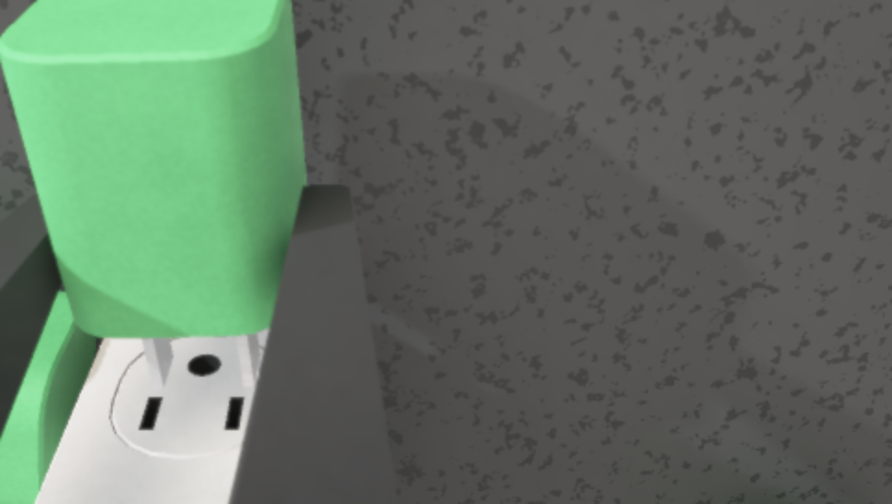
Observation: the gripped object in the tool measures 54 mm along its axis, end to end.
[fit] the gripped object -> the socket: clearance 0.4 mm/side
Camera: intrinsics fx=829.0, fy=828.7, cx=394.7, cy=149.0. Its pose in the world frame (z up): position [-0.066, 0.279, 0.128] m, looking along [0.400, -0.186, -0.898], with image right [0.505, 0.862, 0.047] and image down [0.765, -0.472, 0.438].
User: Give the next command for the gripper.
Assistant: Tilt the gripped object's rear end 5° right and 3° away from the camera, pivoting on its leading end. Move the gripped object 3 mm left and 5 mm away from the camera. Then push it straight in.
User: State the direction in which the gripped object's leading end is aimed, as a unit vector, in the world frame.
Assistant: [0.87, -0.48, -0.07]
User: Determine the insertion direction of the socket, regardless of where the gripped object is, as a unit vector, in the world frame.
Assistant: [0.84, -0.54, 0.00]
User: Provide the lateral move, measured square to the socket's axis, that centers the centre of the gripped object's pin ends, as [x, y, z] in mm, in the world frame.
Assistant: [-2.0, -3.1, -4.2]
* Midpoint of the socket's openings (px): [198, 389]
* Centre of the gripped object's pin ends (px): [214, 348]
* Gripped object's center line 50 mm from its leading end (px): [160, 34]
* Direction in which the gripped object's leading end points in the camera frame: [0.02, 0.87, 0.50]
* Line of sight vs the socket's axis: 48°
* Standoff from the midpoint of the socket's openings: 12 mm
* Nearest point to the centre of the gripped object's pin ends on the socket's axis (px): [193, 330]
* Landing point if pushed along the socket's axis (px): [218, 408]
